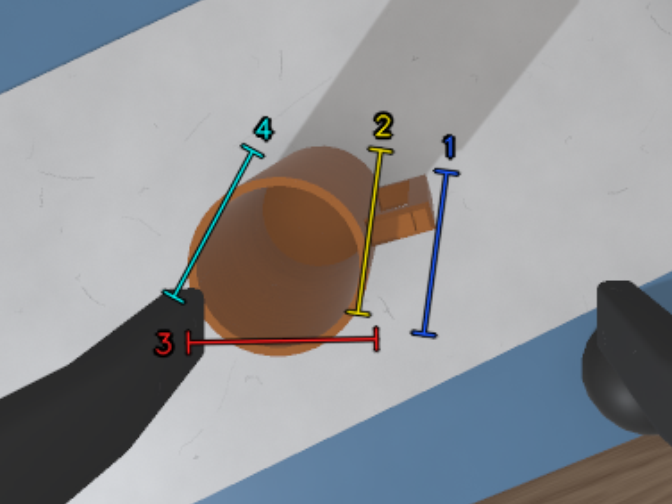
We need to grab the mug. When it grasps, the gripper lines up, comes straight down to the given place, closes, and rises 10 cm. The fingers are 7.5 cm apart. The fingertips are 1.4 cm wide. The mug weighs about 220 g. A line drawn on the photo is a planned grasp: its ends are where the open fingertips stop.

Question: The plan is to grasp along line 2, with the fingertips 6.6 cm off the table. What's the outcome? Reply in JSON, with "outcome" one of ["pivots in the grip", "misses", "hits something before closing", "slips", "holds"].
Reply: {"outcome": "holds"}
